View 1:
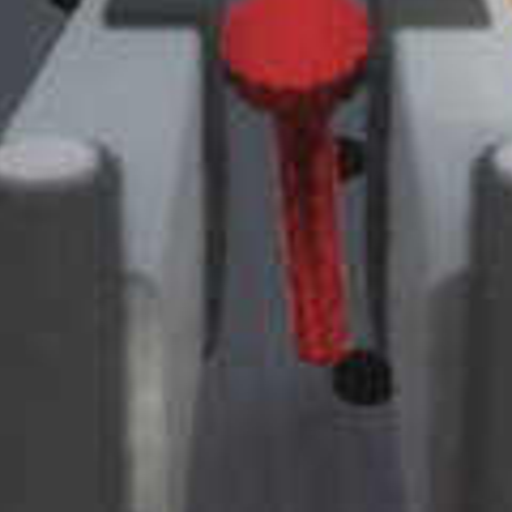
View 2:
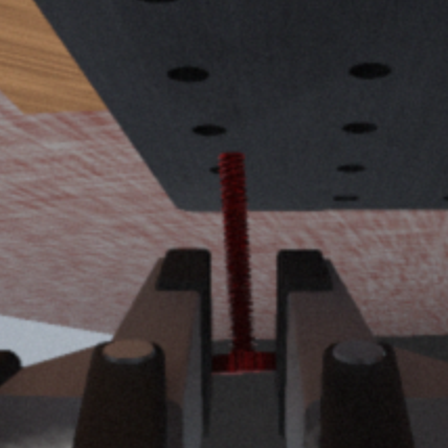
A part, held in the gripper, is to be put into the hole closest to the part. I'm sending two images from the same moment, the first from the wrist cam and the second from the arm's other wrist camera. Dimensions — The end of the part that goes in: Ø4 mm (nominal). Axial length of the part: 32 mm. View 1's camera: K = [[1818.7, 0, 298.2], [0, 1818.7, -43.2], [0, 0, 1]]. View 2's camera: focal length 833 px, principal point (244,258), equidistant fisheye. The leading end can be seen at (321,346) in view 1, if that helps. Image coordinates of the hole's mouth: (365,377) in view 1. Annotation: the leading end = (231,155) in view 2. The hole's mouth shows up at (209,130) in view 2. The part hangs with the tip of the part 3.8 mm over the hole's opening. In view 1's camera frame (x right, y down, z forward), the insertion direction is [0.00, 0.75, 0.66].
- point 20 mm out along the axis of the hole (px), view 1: (373,200)
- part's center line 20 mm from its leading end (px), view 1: (305,160)
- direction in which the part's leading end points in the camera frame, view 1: [0.06, 0.75, 0.65]
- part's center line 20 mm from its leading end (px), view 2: (239,290)
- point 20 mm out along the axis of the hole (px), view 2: (207,264)
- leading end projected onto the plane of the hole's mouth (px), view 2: (231,130)
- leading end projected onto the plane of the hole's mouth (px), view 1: (320,377)
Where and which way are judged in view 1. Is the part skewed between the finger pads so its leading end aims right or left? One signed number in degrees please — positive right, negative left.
4
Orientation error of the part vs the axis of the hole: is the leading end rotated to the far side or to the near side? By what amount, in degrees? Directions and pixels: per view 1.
0 degrees
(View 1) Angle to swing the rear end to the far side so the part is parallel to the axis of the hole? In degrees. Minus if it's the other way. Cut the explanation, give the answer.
0
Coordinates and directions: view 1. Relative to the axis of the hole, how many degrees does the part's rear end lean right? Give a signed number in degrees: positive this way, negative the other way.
-4
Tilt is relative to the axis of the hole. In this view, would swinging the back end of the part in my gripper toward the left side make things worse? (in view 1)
Yes
